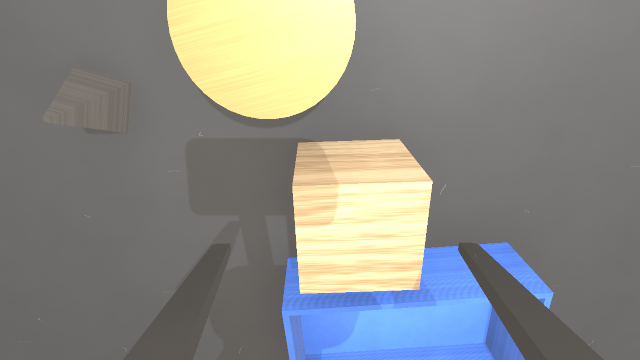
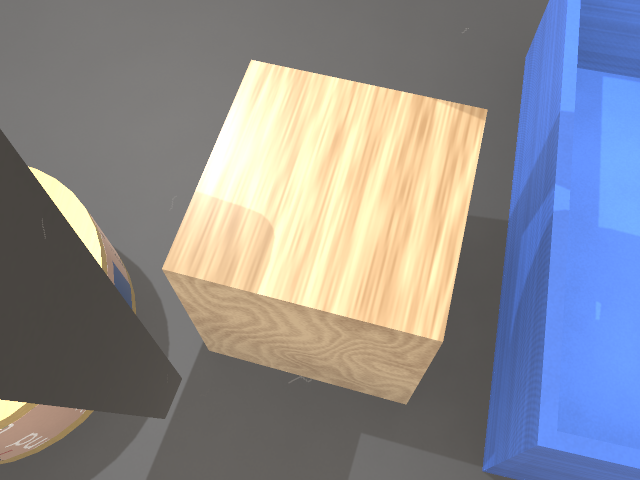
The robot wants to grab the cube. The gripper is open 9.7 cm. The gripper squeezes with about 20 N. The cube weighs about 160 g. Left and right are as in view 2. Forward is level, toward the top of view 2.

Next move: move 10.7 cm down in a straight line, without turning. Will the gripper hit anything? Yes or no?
Yes
